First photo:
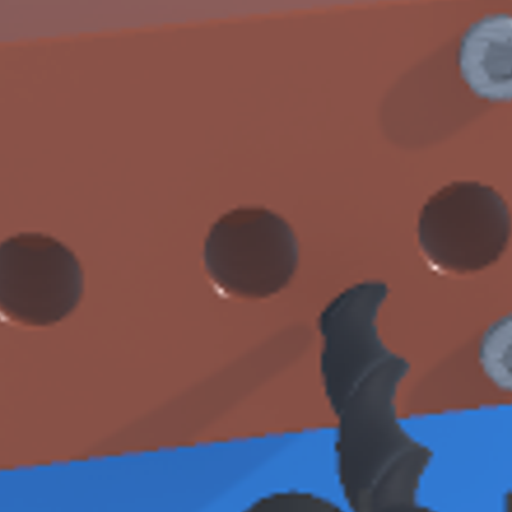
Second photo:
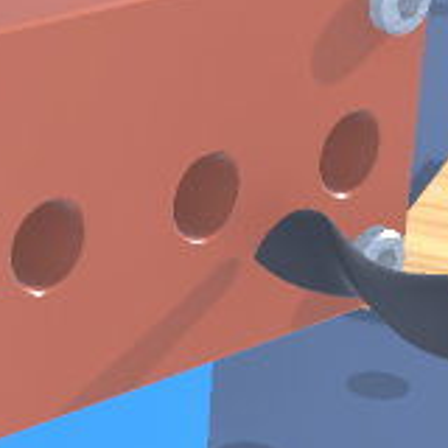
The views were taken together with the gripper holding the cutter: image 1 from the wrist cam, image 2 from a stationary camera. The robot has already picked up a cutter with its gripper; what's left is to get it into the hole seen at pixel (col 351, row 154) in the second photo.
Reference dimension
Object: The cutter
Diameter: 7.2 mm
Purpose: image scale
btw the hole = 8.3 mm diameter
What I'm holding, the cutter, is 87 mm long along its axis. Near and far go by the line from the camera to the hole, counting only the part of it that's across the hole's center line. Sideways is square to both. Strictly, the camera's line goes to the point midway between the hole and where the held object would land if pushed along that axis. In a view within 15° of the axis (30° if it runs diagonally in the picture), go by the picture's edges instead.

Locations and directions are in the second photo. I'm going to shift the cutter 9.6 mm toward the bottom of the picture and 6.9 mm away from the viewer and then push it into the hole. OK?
No. That move goes the wrong way. Swing the cutter's rear end 2° away from the viewer, pivoting on its leading end. Shift the cutter 9.6 mm toward the top of the picture and 6.9 mm away from the viewer. Then push it straight in.
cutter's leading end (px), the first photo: (352, 306)
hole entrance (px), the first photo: (464, 229)
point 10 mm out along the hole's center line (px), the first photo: (482, 266)
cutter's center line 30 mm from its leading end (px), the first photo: (381, 442)
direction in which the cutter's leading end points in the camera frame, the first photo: [-0.12, -0.50, 0.86]
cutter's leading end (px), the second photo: (281, 236)
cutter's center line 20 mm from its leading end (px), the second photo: (432, 309)
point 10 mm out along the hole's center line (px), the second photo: (428, 185)
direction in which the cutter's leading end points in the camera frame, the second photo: [-0.66, -0.42, 0.62]
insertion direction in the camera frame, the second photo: [-0.69, -0.41, 0.60]
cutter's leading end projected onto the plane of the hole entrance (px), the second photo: (269, 230)
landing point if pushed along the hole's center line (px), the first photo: (350, 300)

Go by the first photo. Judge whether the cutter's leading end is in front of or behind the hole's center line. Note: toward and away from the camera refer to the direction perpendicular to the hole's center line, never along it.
behind

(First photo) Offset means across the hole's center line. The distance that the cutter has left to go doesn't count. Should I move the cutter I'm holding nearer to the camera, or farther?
I should move it nearer.
